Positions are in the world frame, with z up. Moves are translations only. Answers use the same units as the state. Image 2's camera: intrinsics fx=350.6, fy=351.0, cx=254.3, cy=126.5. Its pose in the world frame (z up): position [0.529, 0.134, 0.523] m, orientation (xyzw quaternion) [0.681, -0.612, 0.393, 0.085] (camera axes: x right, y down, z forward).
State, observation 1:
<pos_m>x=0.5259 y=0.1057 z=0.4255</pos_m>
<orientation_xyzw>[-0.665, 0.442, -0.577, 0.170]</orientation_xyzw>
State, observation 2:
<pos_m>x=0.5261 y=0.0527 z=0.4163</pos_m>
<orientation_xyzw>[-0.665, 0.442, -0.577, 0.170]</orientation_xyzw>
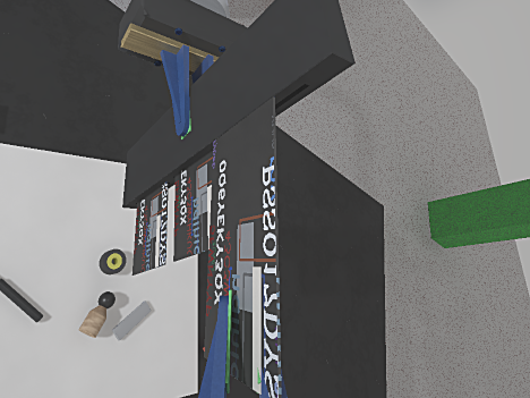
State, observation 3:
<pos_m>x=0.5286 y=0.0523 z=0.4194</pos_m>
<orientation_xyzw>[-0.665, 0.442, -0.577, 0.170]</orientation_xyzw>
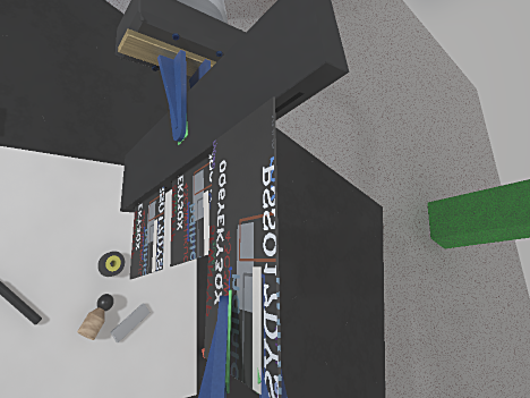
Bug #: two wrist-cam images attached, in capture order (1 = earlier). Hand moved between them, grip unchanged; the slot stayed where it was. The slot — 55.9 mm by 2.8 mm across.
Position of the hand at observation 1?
x=0.5259 y=0.1057 z=0.4255

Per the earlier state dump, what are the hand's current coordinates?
x=0.5286 y=0.0523 z=0.4194

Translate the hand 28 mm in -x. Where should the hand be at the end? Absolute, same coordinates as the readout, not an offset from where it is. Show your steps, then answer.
Now at x=0.5286 y=0.0523 z=0.4194
Move by x=-0.0280 y=0.0000 z=0.0000
x: 0.5286 - 0.0280 = 0.5006
y: 0.0523 + 0.0000 = 0.0523
z: 0.4194 + 0.0000 = 0.4194
So: x=0.5006 y=0.0523 z=0.4194

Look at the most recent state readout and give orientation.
[-0.665, 0.442, -0.577, 0.170]
